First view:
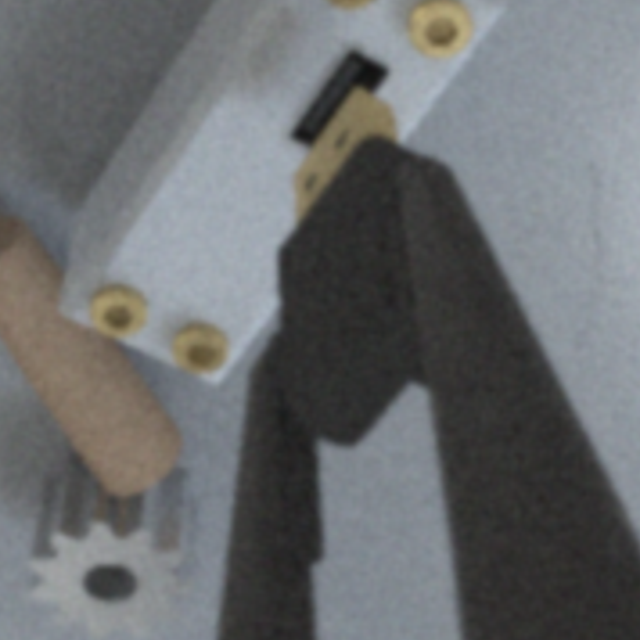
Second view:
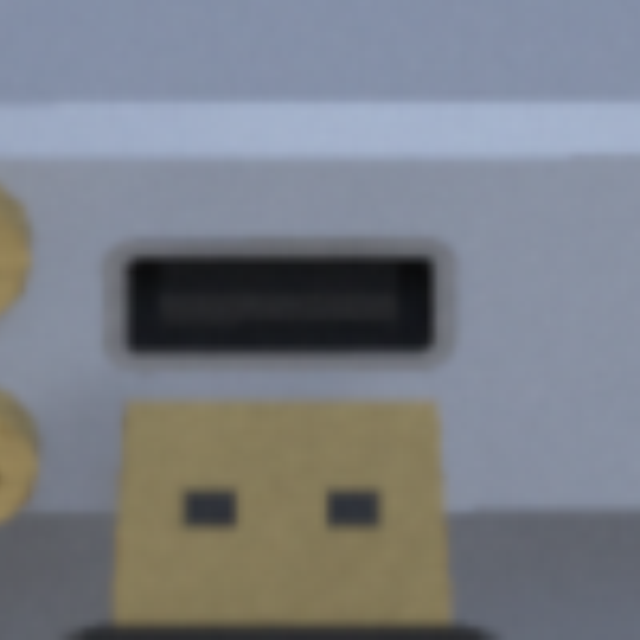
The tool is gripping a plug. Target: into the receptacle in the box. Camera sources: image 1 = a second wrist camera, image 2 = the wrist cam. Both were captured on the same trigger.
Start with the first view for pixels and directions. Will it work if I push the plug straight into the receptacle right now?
Yes. It's lined up and straight, so guide it straight in.
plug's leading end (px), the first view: (342,140)
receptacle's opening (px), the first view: (339,103)
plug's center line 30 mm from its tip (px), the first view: (363,333)
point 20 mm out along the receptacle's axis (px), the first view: (349,212)
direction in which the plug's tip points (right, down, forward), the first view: [-0.01, -0.49, 0.87]
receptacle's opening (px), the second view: (279,304)
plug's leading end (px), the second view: (281,440)
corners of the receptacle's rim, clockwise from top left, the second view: (122,256), (436,254), (434,353), (125,354)
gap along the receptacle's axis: 7.3 mm
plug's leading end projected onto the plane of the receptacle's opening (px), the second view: (280,304)
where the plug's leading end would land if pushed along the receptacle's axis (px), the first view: (339,103)
